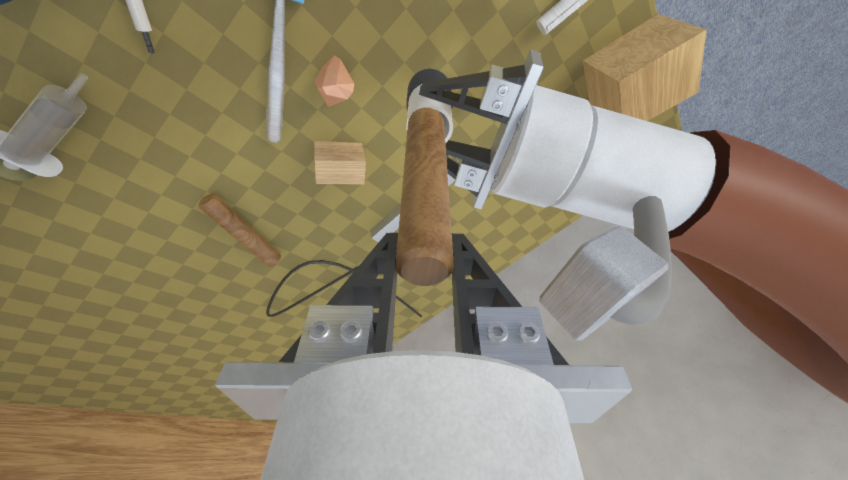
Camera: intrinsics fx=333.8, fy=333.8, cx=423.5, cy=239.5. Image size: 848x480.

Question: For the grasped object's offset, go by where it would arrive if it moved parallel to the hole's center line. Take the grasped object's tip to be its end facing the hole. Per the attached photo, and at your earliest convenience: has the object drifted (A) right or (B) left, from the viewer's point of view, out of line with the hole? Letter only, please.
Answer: B
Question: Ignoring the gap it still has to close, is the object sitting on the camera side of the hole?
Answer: Yes
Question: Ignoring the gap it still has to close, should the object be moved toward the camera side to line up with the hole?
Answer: No
